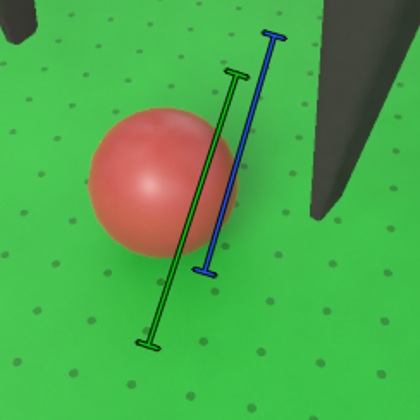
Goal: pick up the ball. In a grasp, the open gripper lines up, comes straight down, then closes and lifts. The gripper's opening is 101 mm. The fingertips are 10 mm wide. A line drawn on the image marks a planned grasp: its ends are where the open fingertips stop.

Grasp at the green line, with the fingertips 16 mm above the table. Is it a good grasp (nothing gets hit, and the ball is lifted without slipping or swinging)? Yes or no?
Yes
